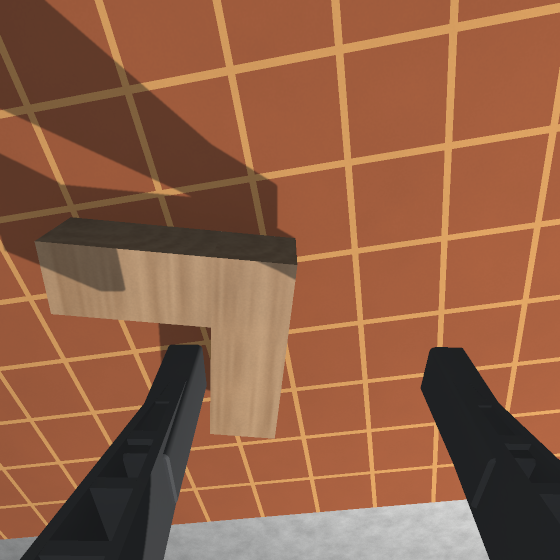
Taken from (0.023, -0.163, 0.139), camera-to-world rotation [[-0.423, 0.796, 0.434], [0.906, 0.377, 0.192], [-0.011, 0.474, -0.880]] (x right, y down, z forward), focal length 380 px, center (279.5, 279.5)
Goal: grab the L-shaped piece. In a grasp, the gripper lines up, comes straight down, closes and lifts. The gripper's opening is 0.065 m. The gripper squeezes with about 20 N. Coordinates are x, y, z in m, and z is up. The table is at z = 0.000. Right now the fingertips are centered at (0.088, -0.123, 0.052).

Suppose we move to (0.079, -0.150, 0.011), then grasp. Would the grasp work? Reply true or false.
false

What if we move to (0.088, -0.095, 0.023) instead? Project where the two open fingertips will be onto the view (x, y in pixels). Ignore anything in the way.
(287, 338) and (460, 340)

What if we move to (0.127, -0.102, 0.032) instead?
(229, 418) and (392, 420)

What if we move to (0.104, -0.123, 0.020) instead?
(205, 339) and (372, 341)
